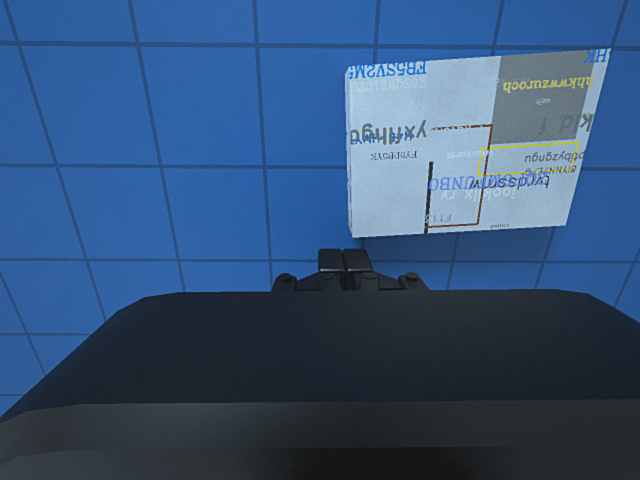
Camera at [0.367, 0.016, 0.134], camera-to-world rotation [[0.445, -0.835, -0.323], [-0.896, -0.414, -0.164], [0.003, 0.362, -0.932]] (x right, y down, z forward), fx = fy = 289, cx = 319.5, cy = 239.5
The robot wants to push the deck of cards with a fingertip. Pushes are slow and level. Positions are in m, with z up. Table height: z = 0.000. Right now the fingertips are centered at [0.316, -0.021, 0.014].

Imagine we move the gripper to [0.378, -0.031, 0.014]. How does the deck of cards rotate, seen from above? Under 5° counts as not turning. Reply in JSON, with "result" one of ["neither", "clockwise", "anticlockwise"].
{"result": "clockwise"}

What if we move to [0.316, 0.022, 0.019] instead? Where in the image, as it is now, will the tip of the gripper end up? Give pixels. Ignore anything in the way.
[252, 238]

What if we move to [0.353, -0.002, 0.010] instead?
[341, 180]
